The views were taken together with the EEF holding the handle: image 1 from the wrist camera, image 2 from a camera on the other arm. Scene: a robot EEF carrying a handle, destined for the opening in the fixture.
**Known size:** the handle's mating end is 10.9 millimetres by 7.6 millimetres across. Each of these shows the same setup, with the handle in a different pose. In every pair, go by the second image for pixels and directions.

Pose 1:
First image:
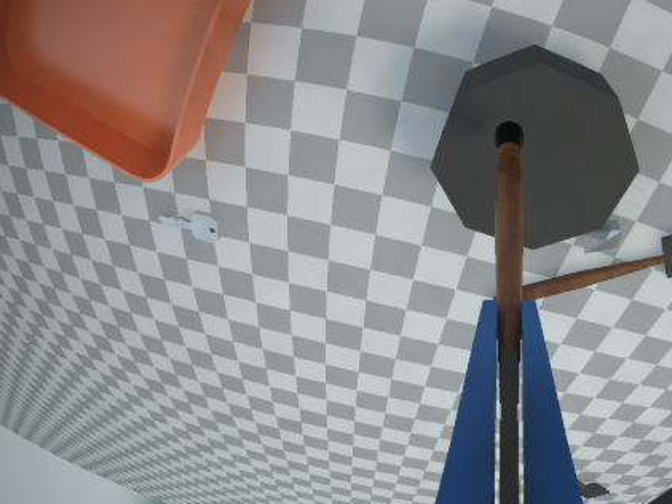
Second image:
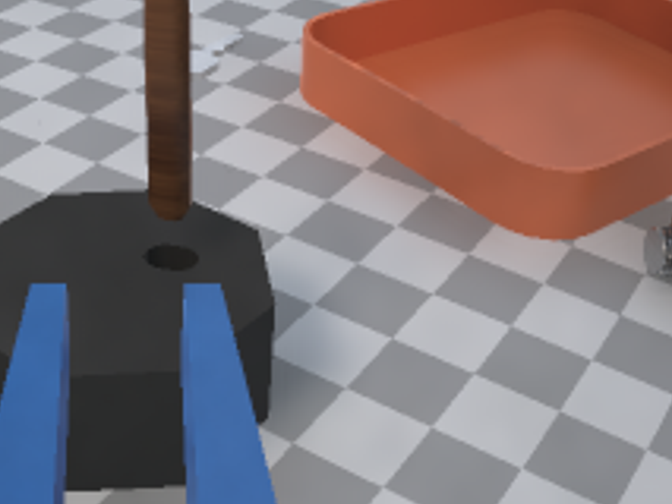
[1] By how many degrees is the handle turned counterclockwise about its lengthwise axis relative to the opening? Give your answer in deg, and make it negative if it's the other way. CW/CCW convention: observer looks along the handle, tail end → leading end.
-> 0
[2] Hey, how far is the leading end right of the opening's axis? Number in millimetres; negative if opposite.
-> 0.0
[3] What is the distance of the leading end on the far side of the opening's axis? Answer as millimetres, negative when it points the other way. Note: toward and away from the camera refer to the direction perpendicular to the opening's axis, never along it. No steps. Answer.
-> 0.0
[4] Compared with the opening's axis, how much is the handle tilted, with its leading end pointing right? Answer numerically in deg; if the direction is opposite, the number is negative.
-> 0
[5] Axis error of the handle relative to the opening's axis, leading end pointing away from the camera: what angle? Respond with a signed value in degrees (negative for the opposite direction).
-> 0
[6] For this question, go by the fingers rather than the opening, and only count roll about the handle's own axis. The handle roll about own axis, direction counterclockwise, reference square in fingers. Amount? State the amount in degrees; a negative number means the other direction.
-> 0
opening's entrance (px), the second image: (171, 257)
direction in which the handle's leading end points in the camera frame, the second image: [0.04, 0.78, 0.63]

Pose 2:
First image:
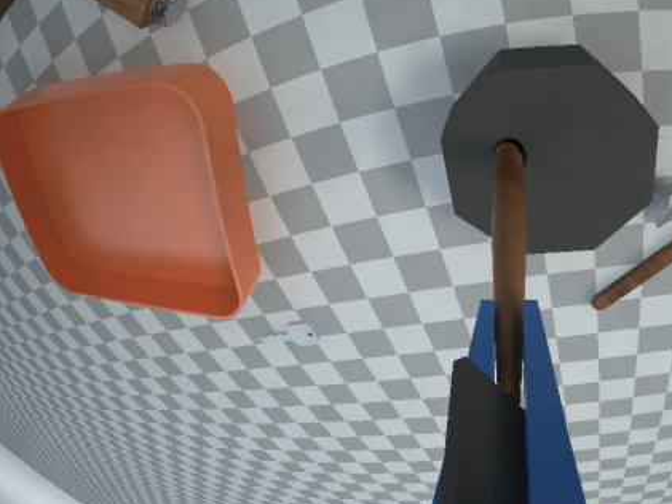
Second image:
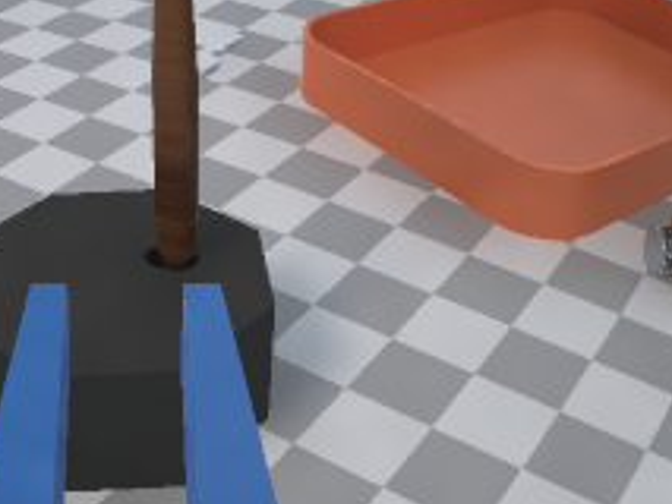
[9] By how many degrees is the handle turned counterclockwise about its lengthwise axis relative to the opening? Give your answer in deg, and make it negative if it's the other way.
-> 4
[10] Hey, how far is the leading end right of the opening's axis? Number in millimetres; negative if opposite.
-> 1.6
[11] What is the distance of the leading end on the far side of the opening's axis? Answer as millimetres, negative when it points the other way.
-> -0.6
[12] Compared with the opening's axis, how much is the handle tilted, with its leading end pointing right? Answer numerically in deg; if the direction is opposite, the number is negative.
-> 0
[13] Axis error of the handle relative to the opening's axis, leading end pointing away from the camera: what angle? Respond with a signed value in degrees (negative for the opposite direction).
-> 0
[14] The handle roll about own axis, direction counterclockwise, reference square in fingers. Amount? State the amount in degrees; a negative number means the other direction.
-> 32
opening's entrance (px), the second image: (171, 257)
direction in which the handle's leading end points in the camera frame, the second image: [0.04, 0.78, 0.63]

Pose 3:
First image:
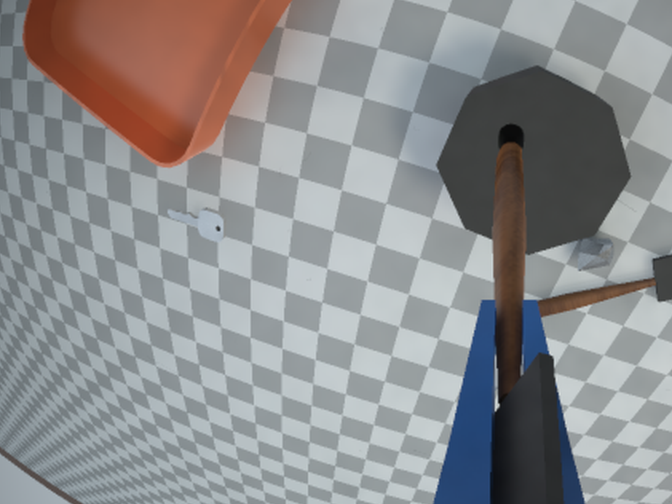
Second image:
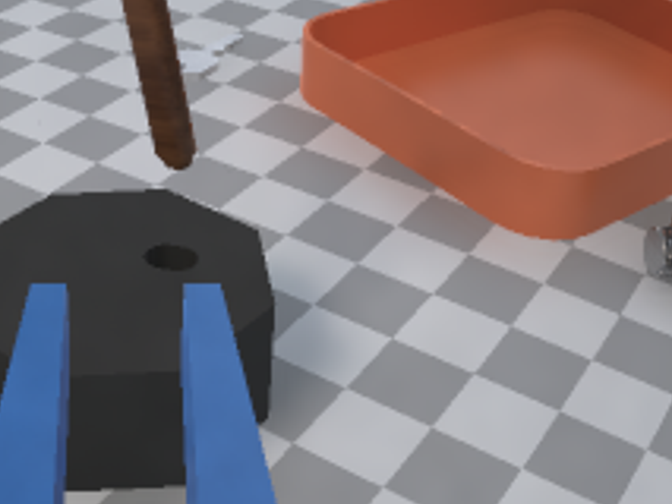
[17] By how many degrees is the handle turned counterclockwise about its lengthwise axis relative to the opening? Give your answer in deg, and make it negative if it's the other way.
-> -20
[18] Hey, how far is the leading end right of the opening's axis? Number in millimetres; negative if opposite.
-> 2.2
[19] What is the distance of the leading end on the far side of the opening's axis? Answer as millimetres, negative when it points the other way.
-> -0.1
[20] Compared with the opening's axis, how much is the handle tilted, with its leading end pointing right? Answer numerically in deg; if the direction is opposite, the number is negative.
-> 10
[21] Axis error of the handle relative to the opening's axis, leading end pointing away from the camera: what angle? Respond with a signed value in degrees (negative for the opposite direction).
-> -2
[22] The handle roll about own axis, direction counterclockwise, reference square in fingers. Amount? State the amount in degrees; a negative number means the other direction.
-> -23
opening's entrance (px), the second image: (171, 257)
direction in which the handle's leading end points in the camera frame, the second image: [0.20, 0.79, 0.58]

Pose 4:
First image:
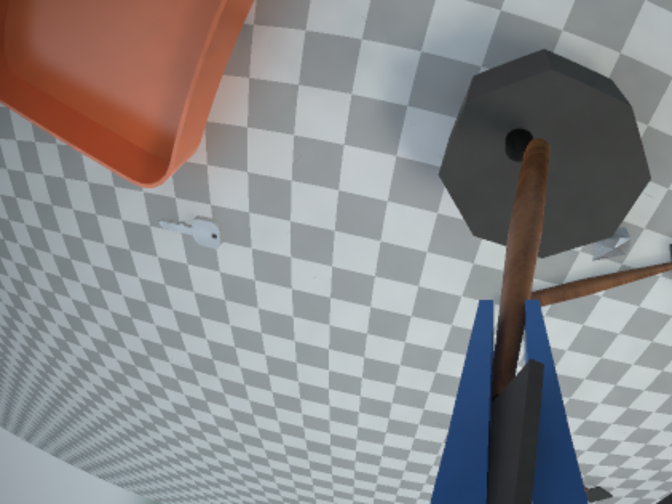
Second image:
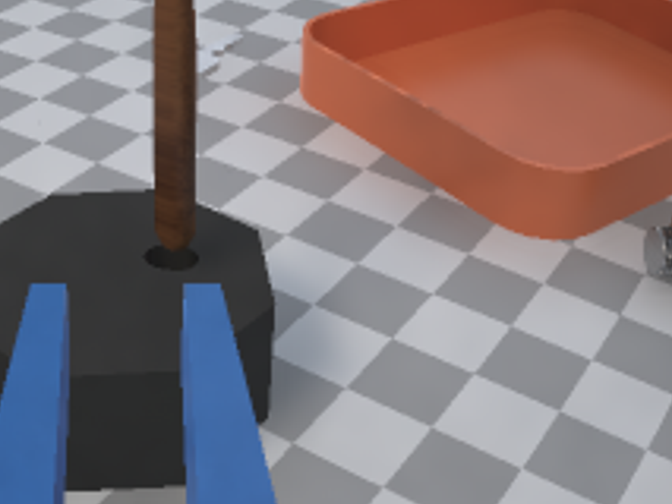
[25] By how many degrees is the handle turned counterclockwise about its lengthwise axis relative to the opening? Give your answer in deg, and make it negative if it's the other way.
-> -25
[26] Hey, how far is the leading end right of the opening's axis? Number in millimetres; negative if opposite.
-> 0.9
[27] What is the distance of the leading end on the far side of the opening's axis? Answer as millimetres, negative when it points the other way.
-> -6.9
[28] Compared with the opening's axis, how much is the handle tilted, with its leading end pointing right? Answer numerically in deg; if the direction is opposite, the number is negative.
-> -1
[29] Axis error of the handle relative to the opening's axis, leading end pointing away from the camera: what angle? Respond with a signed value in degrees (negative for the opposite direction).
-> -7
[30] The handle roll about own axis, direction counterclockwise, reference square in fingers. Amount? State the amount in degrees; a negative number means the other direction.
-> -24
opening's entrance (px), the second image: (171, 257)
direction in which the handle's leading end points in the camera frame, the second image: [0.02, 0.85, 0.53]

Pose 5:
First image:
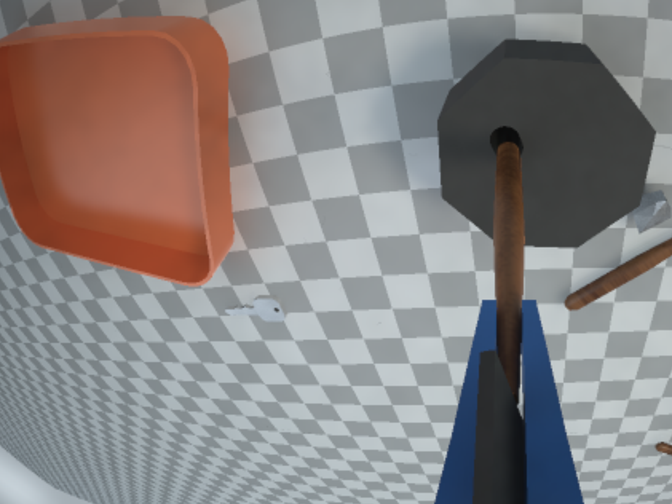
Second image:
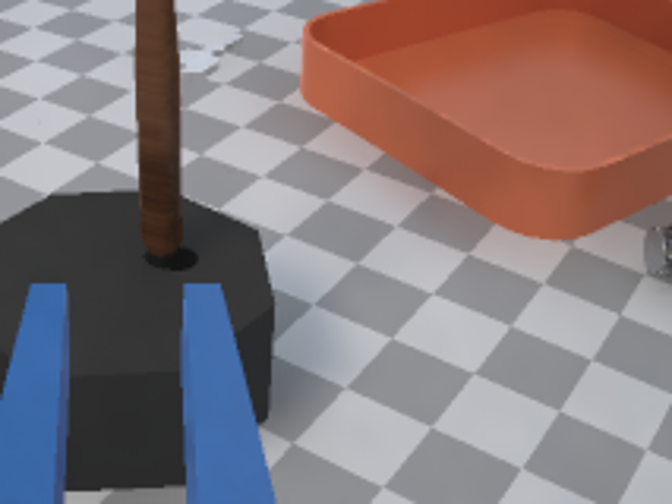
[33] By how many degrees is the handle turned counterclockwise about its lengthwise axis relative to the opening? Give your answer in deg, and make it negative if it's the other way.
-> -8
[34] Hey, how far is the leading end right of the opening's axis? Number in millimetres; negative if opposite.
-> -2.4
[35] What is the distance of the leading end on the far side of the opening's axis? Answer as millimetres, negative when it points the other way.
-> 0.9
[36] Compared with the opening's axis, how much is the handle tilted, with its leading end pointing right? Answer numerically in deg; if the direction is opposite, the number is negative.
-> 0
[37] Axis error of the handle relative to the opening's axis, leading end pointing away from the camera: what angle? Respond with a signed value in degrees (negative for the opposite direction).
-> 0
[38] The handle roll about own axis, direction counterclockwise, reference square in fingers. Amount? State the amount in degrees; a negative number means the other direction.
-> 13
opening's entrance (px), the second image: (171, 257)
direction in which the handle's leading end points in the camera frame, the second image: [0.04, 0.78, 0.63]
